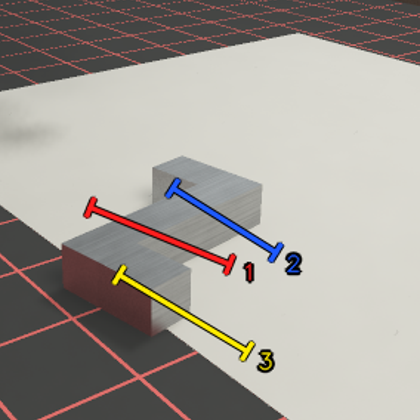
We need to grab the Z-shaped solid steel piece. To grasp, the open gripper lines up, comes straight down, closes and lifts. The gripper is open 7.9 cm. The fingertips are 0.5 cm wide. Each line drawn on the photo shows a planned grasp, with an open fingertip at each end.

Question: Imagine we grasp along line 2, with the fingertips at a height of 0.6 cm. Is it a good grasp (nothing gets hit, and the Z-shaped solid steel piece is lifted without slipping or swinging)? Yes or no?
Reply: No
